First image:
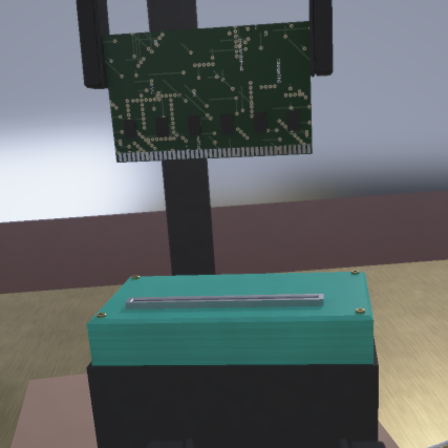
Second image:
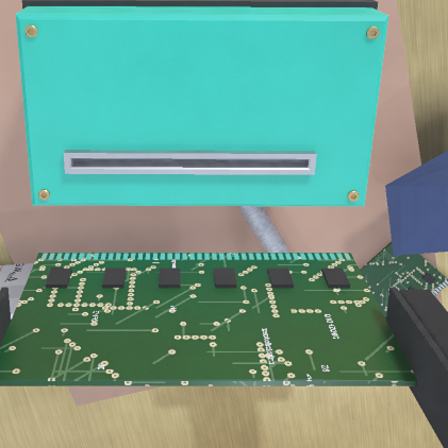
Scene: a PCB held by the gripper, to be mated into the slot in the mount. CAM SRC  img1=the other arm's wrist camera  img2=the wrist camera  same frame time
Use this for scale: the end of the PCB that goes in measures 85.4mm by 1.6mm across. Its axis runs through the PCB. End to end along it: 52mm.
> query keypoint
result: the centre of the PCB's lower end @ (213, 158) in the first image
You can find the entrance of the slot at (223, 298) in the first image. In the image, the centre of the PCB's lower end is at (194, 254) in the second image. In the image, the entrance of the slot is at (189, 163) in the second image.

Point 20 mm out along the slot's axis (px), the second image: (191, 185)
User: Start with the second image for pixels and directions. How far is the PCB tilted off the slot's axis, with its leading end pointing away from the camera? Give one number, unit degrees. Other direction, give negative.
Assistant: 0
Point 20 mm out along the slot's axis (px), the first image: (220, 256)
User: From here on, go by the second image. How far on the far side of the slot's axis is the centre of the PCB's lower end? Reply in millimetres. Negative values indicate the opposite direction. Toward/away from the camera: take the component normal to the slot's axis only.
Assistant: +2.1
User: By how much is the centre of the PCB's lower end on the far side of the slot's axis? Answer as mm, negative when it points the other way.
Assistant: +2.1
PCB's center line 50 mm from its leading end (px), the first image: (204, 33)
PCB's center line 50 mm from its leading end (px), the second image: (201, 376)
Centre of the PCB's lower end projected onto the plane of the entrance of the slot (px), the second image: (189, 169)
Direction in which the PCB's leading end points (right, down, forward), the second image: [0.00, -0.38, 0.93]
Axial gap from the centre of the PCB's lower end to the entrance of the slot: 64.2 mm
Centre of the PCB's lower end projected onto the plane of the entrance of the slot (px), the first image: (222, 299)
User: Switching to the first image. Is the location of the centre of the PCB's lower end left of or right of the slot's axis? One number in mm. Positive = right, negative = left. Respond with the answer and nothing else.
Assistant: -0.5
